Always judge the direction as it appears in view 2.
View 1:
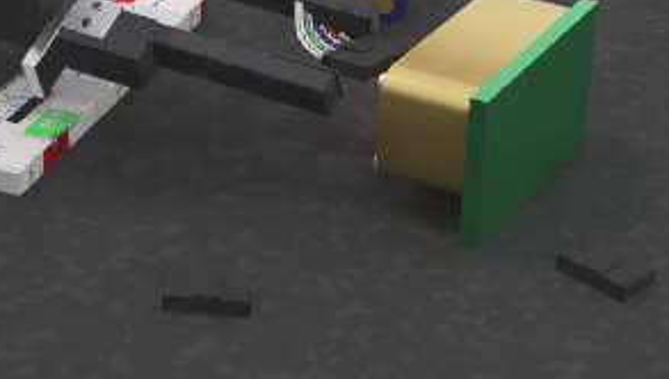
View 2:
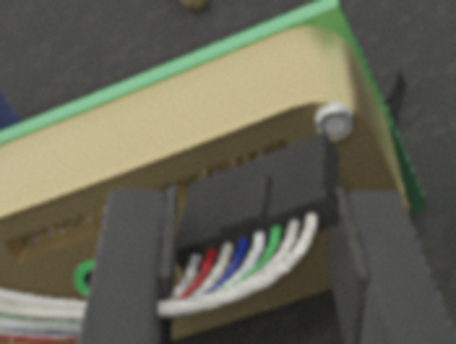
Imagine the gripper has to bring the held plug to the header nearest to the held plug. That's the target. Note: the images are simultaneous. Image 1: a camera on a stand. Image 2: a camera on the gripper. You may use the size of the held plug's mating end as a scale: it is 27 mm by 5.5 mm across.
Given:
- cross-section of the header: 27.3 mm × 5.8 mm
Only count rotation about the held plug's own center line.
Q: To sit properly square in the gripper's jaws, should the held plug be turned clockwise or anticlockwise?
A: clockwise

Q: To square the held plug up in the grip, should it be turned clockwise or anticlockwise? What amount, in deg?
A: clockwise, 32 degrees
